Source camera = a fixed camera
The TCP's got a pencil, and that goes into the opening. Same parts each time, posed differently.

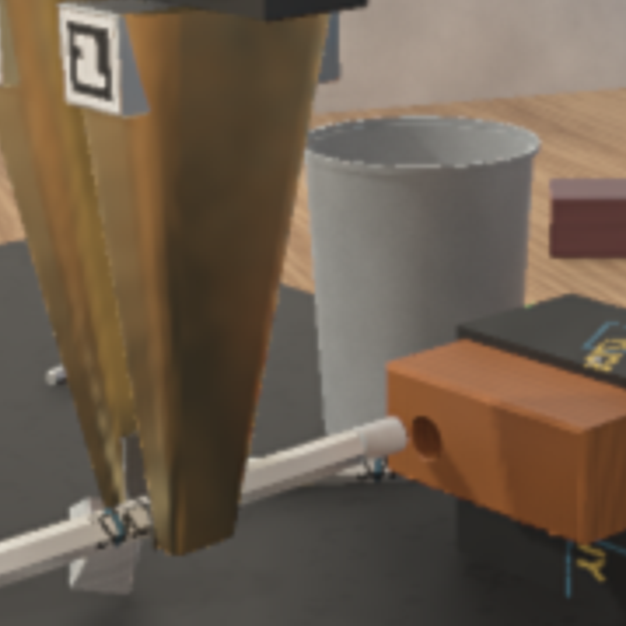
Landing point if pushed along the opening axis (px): (416, 427)

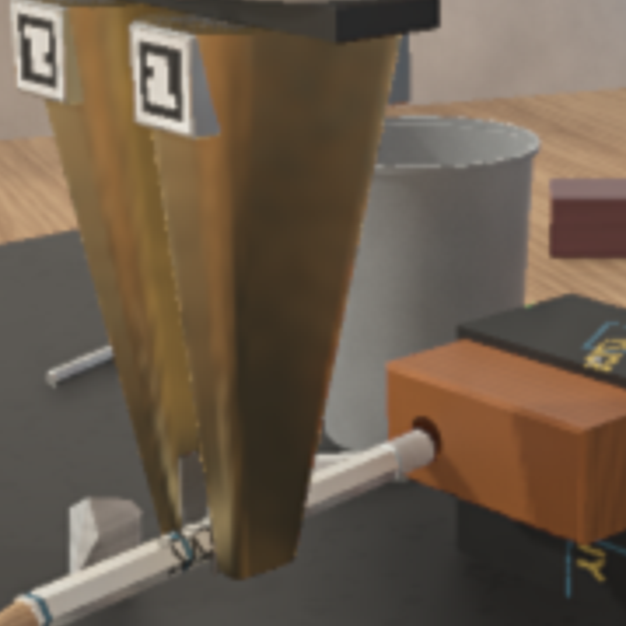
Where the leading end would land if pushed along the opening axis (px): (424, 445)

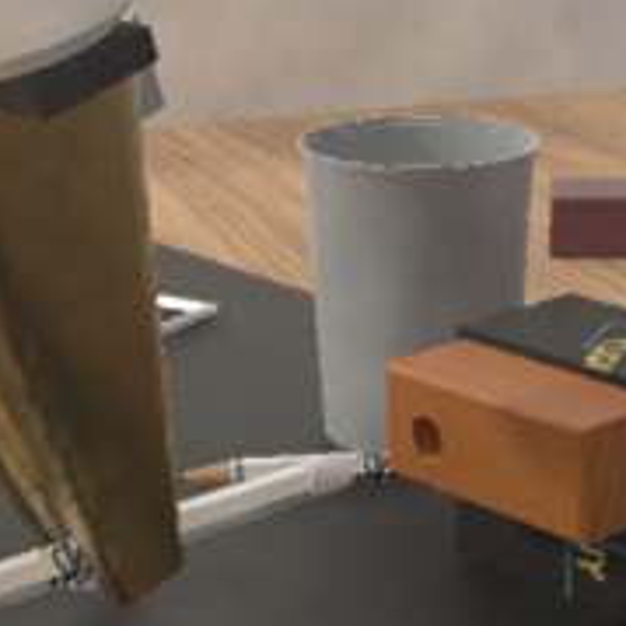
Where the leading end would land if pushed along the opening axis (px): (421, 442)
